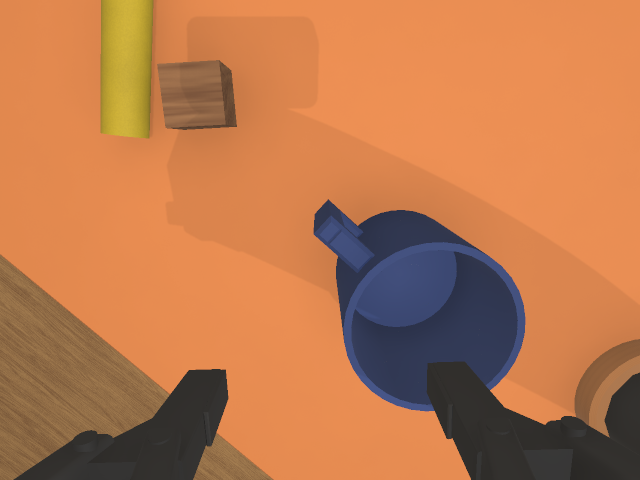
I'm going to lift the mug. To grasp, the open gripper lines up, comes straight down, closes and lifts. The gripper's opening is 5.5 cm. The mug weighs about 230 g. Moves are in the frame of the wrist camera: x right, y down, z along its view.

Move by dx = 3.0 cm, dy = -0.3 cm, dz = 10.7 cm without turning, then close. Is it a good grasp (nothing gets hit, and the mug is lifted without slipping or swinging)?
Yes.
